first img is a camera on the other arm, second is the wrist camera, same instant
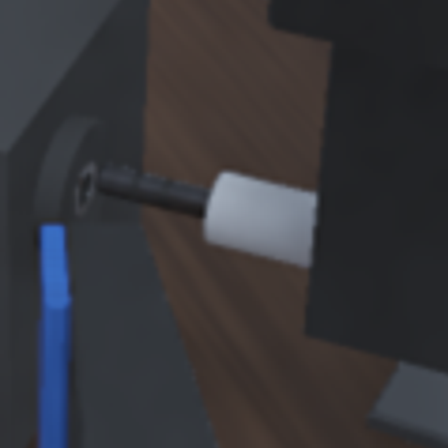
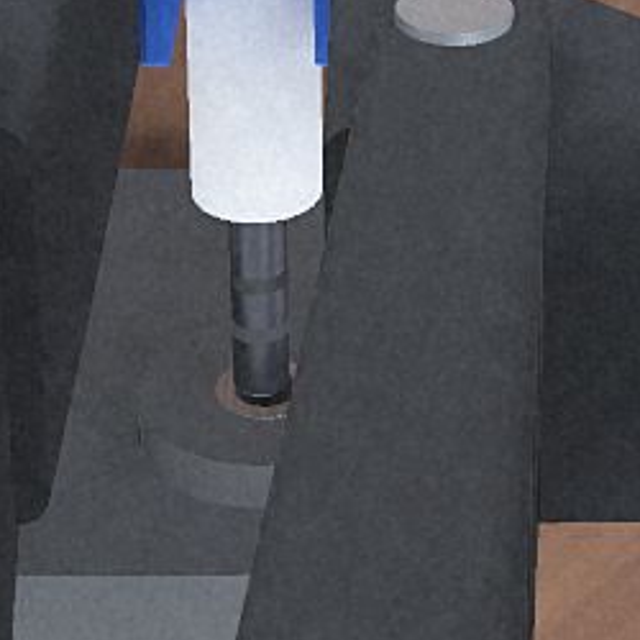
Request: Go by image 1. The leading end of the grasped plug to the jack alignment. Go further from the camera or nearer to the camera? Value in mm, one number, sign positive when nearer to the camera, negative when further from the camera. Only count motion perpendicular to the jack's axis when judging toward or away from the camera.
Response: -1
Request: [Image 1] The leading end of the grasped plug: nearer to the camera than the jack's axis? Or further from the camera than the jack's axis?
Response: nearer
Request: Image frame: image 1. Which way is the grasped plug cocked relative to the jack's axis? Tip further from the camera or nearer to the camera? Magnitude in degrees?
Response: 0°
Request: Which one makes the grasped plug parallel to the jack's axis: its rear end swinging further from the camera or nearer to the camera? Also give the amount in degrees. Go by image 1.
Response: 0°
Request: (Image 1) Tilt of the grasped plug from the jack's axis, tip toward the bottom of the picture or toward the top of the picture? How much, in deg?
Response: 0°
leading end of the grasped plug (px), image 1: [99, 177]
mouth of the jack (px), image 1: [85, 189]
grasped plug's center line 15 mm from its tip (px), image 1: [225, 209]
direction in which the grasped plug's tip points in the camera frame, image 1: [-0.92, -0.26, 0.30]
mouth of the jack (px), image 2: [266, 388]
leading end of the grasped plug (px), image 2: [261, 385]
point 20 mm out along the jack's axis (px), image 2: [260, 108]
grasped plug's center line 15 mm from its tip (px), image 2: [256, 174]
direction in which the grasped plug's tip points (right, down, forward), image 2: [-0.01, 0.93, 0.36]
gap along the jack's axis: 2 mm
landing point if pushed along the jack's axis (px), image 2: [261, 408]
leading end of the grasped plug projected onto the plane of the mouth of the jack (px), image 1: [85, 173]
